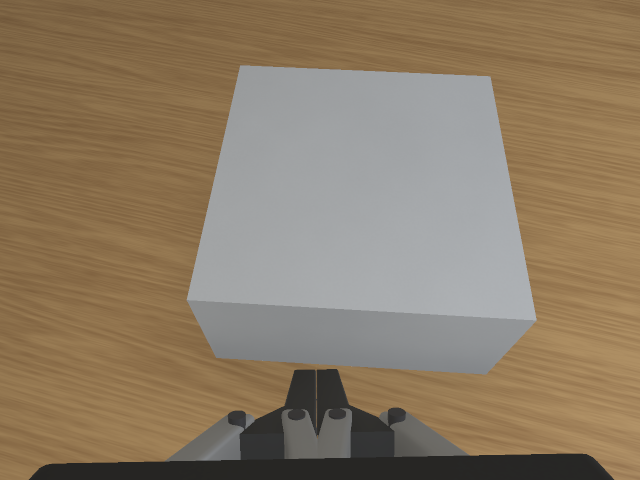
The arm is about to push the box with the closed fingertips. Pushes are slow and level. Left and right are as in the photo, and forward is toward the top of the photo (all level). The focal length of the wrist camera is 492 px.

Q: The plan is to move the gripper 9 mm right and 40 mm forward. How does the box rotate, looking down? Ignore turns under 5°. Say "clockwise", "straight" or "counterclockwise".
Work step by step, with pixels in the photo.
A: The push goes from (316, 397) to (341, 287).
In the photo, it goes mostly up.
The center of mass is at (357, 212). Projected to the push's height, it's at (359, 198).
The push's line passes through the center of mass.
Pushing up, through the center of mass, slides it with almost no turn.
Answer: straight

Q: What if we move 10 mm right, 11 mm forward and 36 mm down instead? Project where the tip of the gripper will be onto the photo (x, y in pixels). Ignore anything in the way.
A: (340, 393)

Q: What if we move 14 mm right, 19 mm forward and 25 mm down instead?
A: (353, 366)

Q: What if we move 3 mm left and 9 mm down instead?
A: (308, 405)

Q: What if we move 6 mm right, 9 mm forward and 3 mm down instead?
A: (334, 373)

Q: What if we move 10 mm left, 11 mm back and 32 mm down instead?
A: (287, 452)

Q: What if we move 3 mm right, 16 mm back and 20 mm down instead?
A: (324, 460)

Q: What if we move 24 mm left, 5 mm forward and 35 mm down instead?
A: (254, 408)
